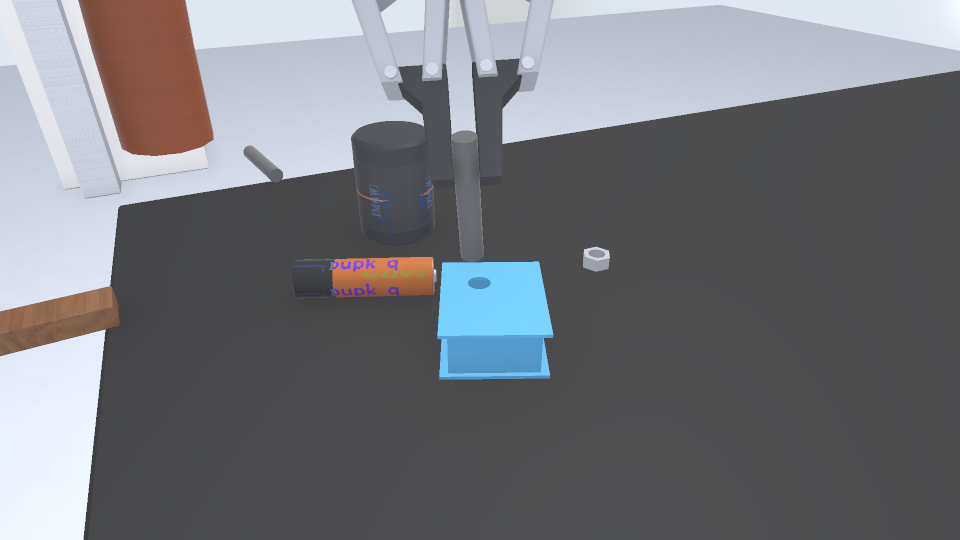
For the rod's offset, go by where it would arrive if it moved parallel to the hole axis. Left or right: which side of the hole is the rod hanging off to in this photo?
left
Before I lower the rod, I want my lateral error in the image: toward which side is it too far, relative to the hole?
The left.
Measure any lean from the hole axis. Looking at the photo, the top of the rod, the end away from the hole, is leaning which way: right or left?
left
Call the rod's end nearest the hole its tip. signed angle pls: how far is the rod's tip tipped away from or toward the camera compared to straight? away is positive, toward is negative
+9.0°
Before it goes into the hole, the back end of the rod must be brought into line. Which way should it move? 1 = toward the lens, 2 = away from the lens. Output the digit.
2
